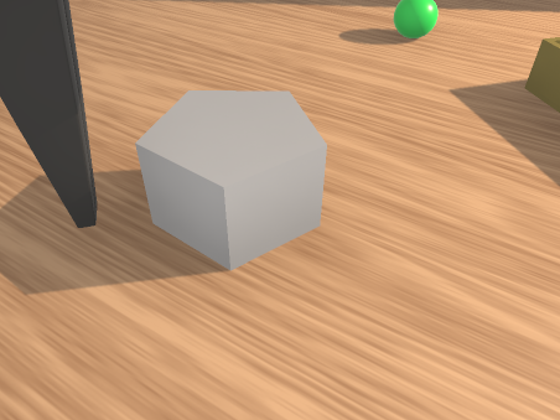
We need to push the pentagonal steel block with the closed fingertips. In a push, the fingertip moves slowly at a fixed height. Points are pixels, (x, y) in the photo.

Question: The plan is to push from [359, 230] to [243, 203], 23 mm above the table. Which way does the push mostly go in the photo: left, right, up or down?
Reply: left

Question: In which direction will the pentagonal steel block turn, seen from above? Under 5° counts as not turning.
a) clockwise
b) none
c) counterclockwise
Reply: a
